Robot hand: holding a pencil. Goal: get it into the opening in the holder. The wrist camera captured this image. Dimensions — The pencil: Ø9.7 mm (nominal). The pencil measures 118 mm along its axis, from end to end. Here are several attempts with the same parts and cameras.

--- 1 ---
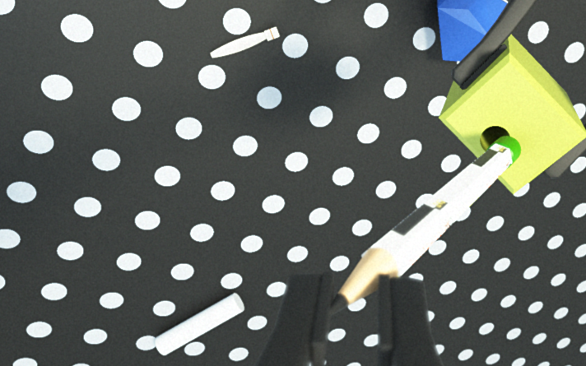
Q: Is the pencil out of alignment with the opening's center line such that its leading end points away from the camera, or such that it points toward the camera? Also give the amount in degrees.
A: away, 2 deg
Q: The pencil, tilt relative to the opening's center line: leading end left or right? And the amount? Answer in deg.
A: right, 16 deg
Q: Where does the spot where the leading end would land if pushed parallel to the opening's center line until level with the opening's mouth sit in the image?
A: (507, 140)
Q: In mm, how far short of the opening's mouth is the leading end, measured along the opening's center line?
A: 9.5 mm

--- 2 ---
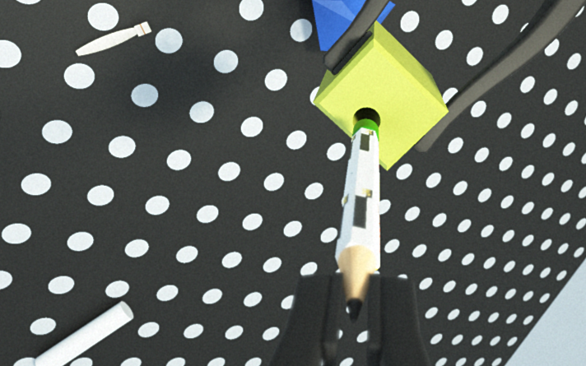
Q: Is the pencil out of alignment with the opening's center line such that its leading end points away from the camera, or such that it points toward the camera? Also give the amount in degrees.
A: 0 deg
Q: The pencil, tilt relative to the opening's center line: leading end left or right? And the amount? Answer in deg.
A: 0 deg
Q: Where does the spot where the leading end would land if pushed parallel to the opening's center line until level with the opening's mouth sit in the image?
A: (366, 120)
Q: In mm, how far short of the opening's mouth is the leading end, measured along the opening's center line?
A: 13.7 mm

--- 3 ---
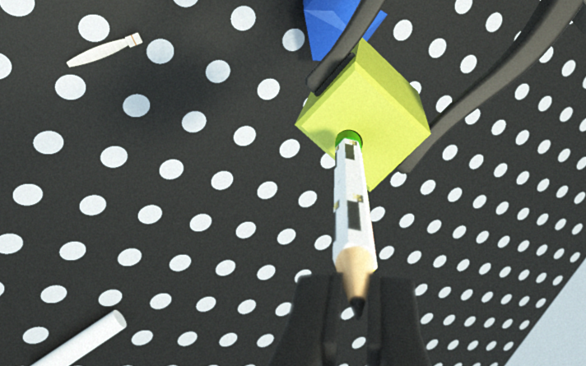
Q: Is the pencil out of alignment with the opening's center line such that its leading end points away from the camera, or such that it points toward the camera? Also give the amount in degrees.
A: away, 3 deg
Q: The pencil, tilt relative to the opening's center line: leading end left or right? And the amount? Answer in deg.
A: left, 3 deg
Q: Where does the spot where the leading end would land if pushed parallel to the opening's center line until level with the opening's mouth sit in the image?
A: (349, 133)
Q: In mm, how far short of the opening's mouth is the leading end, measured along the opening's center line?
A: 10.9 mm
